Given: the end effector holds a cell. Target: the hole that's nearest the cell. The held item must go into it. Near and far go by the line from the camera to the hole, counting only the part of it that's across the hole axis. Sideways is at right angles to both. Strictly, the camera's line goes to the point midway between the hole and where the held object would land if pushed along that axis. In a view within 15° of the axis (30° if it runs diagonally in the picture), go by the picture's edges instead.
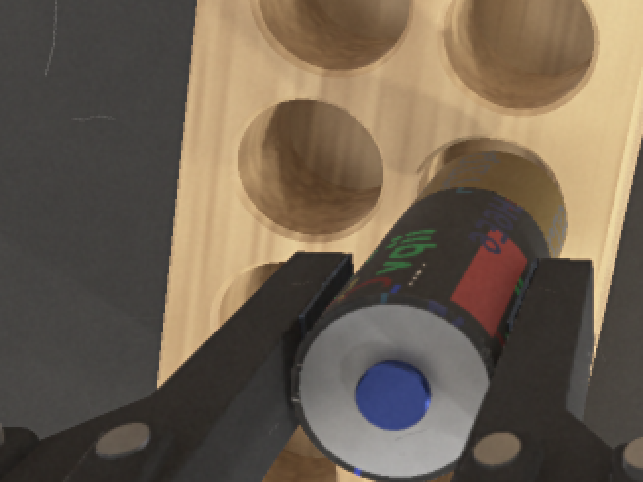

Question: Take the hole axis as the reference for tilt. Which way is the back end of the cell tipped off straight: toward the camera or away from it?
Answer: The back end is tipped toward the camera.
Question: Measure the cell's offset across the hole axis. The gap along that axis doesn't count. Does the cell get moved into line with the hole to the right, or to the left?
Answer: left
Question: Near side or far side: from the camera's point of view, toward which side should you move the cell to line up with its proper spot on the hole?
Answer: Far side
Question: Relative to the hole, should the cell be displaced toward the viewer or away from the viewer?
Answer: Away from the viewer
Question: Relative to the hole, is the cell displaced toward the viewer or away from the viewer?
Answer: Toward the viewer
